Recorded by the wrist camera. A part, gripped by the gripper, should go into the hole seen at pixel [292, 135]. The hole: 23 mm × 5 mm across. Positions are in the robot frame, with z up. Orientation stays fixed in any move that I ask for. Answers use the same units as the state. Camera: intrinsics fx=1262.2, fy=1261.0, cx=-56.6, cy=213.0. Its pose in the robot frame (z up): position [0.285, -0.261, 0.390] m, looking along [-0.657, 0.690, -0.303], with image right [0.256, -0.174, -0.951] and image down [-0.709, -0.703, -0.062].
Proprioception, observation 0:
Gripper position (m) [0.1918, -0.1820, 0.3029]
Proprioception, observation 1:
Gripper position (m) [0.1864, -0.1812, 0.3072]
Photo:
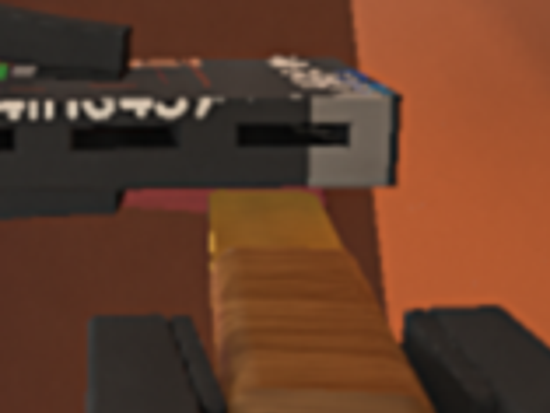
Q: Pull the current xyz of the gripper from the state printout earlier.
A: [0.1864, -0.1812, 0.3072]

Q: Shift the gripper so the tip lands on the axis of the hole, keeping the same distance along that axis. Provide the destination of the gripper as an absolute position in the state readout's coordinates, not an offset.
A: [0.1964, -0.1788, 0.3002]
